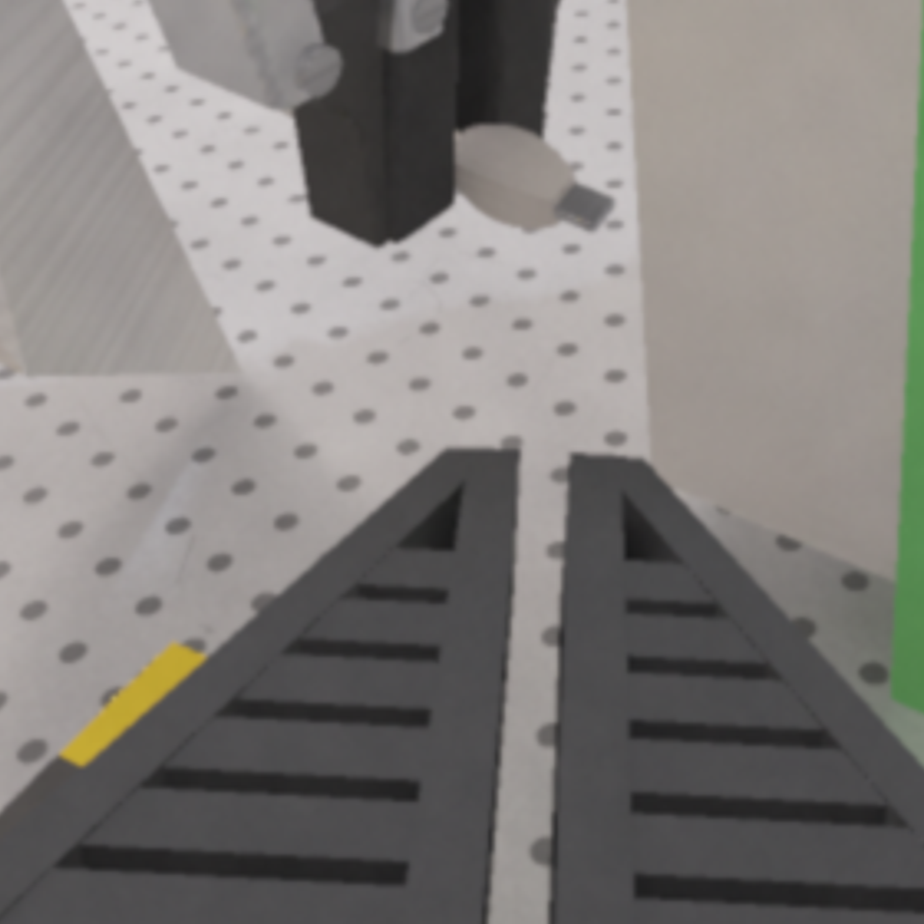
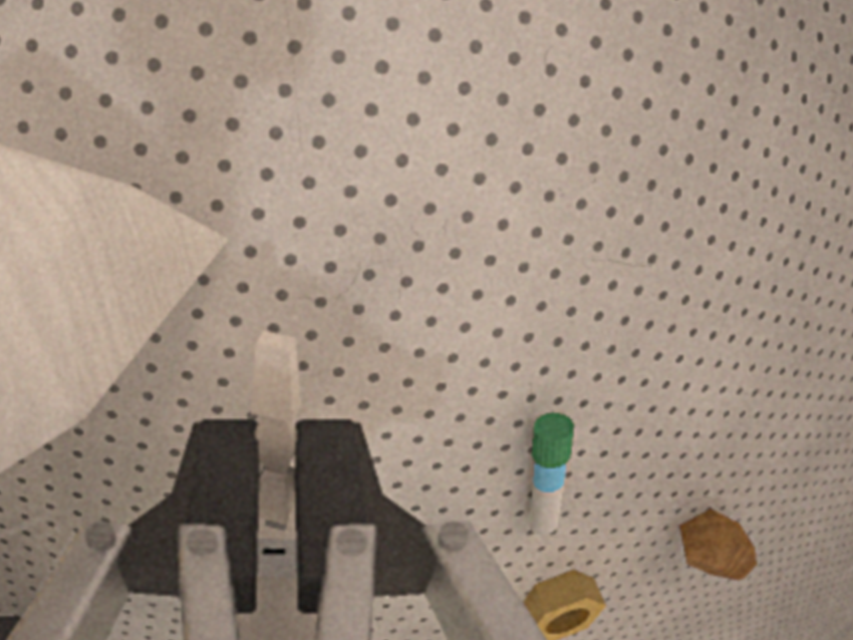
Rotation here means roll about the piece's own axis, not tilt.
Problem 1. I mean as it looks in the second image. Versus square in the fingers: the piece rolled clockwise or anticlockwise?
Clockwise
